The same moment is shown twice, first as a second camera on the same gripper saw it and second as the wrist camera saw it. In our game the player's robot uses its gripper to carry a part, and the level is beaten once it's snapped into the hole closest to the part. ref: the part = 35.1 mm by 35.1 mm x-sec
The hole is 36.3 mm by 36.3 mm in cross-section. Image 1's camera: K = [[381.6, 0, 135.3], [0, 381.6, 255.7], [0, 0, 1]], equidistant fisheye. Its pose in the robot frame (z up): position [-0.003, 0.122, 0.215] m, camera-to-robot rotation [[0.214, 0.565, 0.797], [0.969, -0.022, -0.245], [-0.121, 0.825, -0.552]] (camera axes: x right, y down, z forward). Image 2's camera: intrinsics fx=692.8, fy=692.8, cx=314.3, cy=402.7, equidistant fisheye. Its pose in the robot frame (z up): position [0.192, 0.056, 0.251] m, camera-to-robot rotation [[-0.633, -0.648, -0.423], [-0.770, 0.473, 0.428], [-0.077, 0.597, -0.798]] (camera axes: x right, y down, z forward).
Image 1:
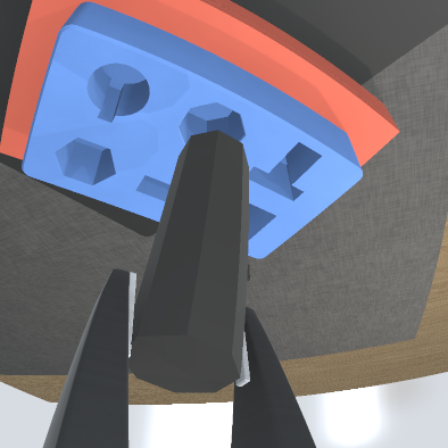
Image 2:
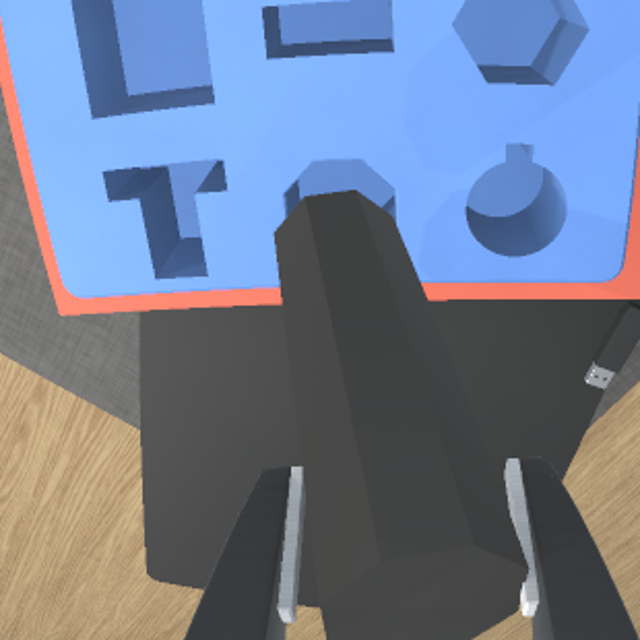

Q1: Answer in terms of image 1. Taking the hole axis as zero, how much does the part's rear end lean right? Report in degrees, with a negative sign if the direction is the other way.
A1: -5
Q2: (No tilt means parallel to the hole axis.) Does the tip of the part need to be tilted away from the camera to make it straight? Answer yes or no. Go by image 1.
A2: no
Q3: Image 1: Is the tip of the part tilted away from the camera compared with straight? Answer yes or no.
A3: yes
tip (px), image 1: (213, 161)
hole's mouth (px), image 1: (211, 130)
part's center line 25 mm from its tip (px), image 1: (210, 187)
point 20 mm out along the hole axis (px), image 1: (212, 152)
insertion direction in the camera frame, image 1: [0.12, -0.83, 0.55]
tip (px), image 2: (335, 245)
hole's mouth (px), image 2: (341, 212)
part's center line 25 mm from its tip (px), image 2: (347, 291)
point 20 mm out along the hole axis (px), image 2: (338, 235)
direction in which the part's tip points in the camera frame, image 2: [-0.10, -0.68, 0.73]
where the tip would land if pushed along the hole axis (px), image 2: (339, 213)
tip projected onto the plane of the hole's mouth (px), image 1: (212, 131)
